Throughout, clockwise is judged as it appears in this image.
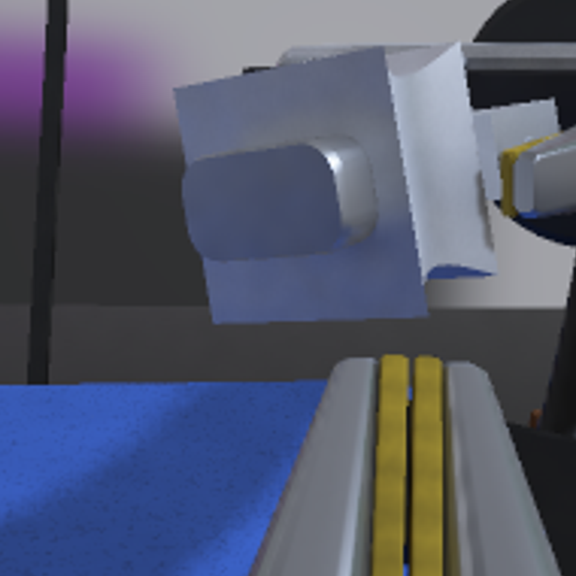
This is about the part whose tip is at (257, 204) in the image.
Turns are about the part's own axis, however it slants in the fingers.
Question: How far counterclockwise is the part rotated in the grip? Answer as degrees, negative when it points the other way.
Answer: 10

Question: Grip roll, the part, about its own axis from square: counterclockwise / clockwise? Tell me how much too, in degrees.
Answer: 10° counterclockwise
